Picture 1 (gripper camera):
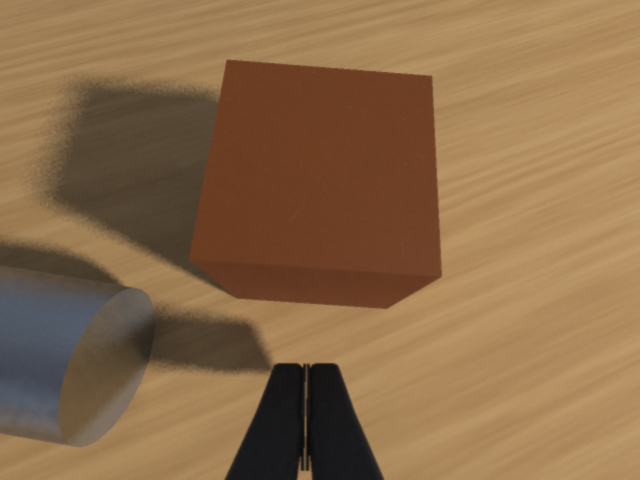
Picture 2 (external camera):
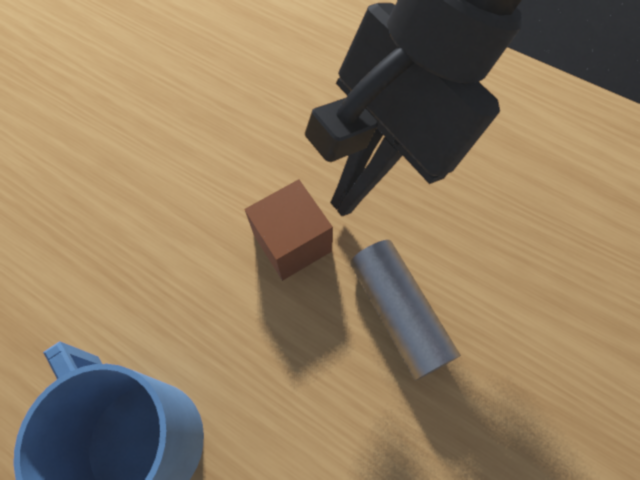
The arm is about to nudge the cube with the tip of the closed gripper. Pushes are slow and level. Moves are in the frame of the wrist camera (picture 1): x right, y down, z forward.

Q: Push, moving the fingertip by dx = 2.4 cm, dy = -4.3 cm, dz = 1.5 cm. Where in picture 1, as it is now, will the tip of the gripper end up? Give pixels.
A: (382, 230)

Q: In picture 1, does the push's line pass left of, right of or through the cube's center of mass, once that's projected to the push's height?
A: Right of it

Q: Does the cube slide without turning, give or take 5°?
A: No.

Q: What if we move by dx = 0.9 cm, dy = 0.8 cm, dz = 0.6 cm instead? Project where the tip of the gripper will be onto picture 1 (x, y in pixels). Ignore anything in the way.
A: (338, 404)

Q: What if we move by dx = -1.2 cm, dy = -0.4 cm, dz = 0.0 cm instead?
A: (263, 371)
